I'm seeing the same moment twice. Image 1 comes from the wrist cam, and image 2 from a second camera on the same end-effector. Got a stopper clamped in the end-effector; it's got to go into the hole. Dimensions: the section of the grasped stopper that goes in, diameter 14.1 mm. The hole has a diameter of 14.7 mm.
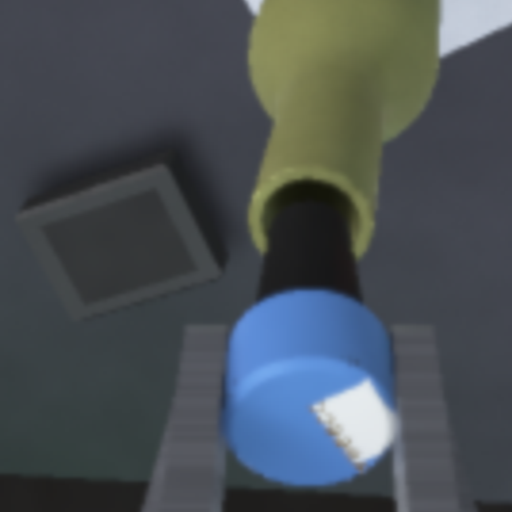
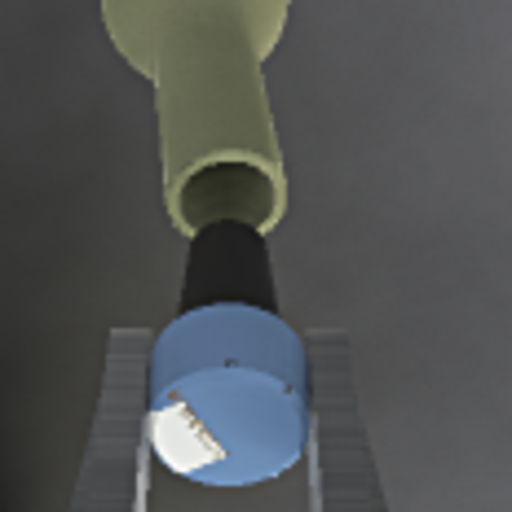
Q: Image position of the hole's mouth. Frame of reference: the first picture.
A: (310, 223)
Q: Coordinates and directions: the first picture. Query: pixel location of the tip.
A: (309, 236)
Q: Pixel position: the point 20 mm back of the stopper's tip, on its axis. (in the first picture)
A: (309, 326)
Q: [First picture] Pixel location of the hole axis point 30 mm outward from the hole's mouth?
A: (287, 339)
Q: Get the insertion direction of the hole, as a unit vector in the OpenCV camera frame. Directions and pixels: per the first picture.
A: [0.10, -0.49, 0.87]
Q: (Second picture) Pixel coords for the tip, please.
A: (228, 251)
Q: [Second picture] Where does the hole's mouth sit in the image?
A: (227, 200)
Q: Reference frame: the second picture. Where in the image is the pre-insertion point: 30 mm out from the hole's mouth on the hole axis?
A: (249, 338)
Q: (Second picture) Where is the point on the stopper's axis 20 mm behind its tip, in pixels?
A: (228, 338)
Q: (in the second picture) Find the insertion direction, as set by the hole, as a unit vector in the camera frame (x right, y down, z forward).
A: [-0.10, -0.63, 0.77]
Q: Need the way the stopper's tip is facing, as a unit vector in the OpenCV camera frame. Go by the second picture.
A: [0.00, -0.57, 0.82]
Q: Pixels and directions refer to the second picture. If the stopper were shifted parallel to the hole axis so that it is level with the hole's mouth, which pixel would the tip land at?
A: (223, 215)
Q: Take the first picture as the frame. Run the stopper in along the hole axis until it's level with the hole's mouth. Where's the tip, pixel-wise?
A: (315, 206)
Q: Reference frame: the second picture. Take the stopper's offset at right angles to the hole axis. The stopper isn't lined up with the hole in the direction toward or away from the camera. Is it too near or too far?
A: Too far
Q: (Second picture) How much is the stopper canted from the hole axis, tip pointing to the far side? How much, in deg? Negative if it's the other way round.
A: +5.6
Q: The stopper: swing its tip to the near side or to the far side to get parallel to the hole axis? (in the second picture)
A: near side
